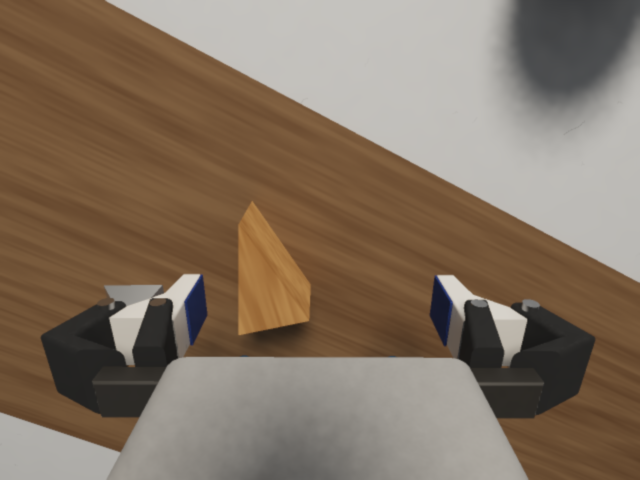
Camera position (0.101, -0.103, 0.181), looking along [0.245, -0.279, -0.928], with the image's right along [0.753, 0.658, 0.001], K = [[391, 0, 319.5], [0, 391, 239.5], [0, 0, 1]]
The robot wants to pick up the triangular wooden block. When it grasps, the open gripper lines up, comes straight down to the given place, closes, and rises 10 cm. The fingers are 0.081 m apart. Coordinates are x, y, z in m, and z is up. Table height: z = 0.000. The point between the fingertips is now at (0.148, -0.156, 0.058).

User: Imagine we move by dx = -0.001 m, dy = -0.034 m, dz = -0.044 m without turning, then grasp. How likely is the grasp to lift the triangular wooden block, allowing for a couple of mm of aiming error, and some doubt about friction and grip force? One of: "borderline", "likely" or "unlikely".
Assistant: likely

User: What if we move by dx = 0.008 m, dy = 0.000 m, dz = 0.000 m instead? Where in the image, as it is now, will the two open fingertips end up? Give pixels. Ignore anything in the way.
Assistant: (222, 307) and (446, 308)

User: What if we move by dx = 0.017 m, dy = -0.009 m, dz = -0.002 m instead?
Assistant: (230, 334) and (443, 334)

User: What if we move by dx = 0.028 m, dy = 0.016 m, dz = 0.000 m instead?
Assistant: (294, 310) and (516, 311)

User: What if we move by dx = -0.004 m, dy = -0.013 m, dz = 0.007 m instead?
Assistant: (166, 324) and (400, 324)

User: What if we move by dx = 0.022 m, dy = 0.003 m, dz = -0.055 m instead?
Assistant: (274, 261) and (436, 262)

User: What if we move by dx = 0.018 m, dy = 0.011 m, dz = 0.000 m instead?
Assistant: (263, 302) and (488, 303)
